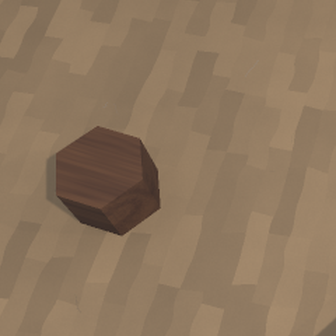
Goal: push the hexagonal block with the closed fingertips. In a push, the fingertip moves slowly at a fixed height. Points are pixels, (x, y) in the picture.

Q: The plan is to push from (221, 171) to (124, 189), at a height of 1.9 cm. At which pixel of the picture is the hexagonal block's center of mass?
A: (109, 181)

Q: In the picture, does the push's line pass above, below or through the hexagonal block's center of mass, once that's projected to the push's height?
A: Below it

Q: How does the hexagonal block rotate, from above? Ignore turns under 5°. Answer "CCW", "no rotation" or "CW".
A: CW
